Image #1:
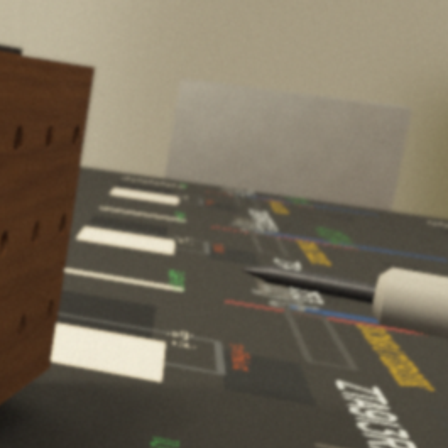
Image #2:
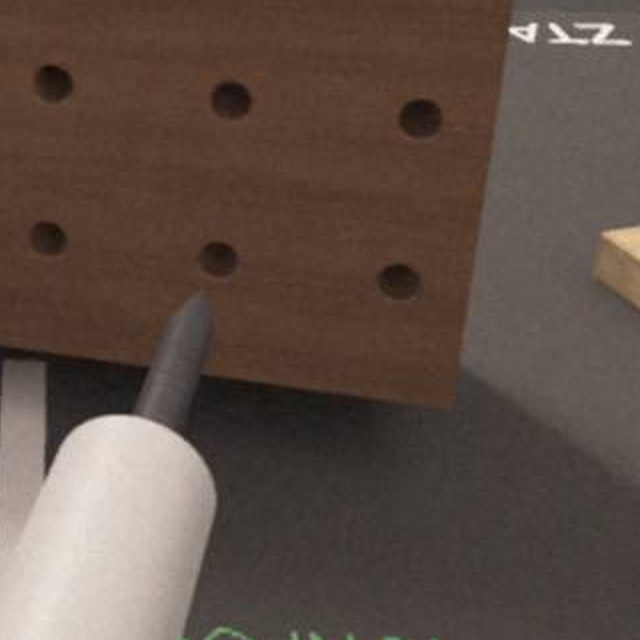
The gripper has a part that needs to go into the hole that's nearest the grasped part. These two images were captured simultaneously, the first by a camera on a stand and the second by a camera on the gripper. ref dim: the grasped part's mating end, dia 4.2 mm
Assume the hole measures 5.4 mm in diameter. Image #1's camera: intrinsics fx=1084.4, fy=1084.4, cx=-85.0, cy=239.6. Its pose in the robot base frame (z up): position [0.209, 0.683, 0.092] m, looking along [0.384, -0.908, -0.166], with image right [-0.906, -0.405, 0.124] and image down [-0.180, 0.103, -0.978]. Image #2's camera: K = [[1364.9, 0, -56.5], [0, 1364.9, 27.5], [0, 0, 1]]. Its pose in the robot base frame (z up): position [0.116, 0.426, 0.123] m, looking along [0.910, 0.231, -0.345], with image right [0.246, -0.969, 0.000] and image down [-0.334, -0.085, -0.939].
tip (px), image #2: (203, 293)
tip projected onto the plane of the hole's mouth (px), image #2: (231, 98)
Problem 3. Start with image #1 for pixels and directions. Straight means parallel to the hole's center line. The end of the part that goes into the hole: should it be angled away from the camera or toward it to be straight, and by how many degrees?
Toward the camera, 6°
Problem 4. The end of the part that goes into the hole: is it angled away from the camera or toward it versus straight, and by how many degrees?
Away from the camera, 6°
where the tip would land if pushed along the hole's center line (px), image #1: (36, 230)
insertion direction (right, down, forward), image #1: [-0.91, -0.18, 0.38]
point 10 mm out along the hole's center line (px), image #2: (226, 133)
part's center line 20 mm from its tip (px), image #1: (335, 287)
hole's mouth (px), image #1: (35, 233)
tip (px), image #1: (243, 269)
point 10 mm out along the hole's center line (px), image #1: (75, 240)
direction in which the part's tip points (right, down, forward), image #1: [-0.86, -0.18, 0.48]
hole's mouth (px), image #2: (230, 102)
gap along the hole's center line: 49.6 mm
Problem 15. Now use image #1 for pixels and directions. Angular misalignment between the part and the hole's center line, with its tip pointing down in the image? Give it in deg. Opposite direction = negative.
0
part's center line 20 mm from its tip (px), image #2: (161, 409)
